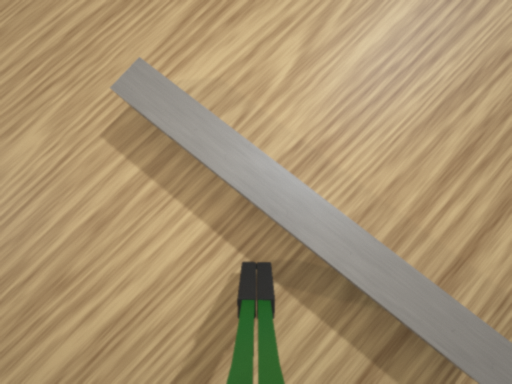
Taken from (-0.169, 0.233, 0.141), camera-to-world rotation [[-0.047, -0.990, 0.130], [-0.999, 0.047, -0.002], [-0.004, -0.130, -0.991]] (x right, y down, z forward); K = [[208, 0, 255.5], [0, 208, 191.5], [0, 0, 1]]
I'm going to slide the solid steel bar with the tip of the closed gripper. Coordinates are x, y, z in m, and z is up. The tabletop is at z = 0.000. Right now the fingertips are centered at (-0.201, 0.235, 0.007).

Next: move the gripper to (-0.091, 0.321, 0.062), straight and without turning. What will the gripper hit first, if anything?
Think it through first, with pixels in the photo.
Path of the gripper's tip: (256, 270) to (42, 44)
Height above the table: 0.007 m to 0.062 m
Nothing is in the way.
Answer: Nothing

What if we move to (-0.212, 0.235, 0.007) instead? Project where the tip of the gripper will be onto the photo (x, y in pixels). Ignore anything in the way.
(257, 288)

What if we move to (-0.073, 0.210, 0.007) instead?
(283, 79)
